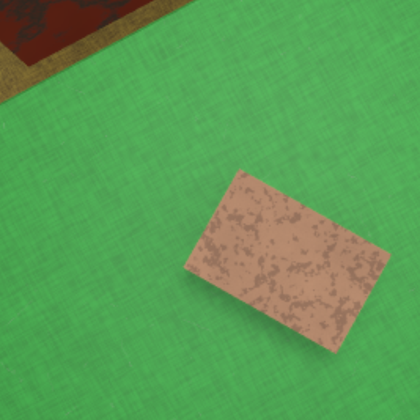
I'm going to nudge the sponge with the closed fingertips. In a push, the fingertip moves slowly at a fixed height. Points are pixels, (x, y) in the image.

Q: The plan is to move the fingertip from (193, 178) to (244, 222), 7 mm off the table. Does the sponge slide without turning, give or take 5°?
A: Yes.
